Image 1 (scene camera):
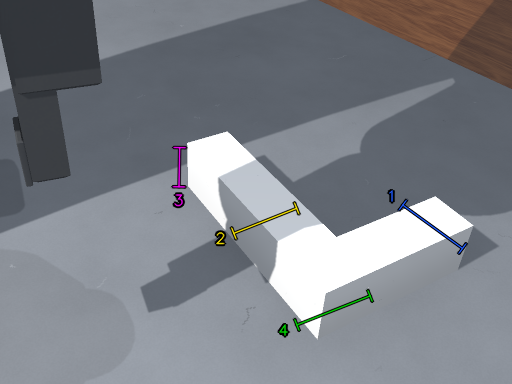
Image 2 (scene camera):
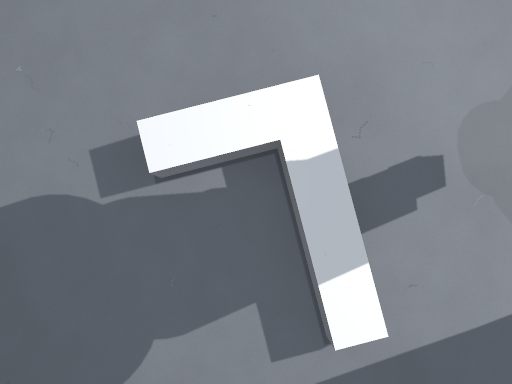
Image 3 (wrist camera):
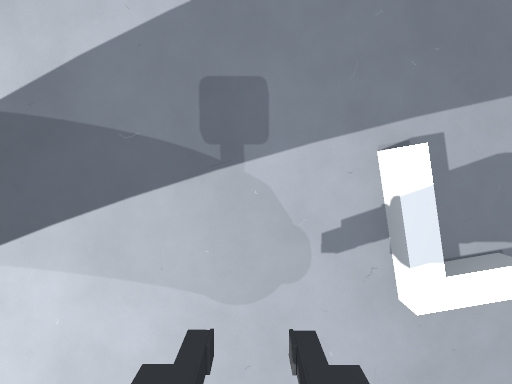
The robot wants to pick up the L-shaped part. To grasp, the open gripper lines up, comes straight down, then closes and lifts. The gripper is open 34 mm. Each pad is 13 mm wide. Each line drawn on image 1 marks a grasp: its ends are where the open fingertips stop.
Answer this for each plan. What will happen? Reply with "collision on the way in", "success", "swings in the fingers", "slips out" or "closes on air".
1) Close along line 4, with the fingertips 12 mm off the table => collision on the way in
